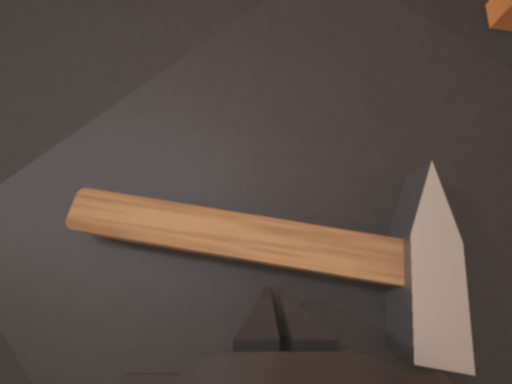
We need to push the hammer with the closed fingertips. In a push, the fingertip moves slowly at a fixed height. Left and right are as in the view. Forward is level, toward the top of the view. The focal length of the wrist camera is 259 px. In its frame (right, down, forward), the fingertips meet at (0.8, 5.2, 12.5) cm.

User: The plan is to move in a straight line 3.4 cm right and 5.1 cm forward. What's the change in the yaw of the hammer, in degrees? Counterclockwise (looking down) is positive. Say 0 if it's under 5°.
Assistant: -43
